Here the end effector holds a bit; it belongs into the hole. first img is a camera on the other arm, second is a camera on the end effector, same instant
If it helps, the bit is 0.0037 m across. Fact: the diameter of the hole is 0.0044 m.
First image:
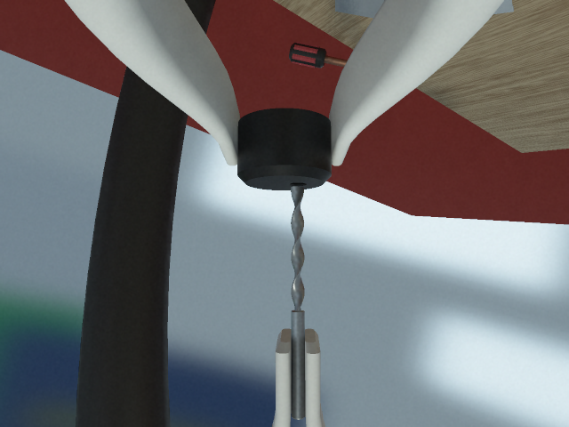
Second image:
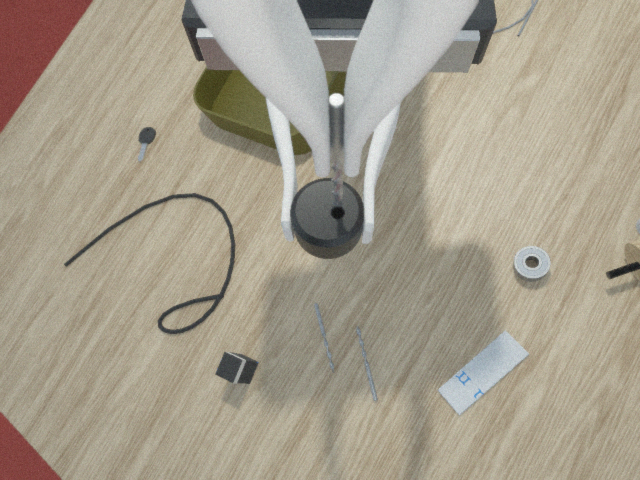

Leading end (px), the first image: [297, 187]
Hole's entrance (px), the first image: [297, 184]
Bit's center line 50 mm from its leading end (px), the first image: [298, 373]
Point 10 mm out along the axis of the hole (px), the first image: [297, 219]
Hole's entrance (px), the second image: [337, 212]
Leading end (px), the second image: [337, 204]
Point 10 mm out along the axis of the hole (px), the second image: [337, 201]
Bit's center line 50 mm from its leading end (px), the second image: [336, 126]
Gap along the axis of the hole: 1.3 mm
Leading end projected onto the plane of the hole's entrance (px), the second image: [337, 205]
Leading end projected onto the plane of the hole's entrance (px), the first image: [297, 182]
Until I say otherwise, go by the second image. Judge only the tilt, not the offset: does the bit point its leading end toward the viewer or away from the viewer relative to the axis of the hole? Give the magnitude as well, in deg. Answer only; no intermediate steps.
0°
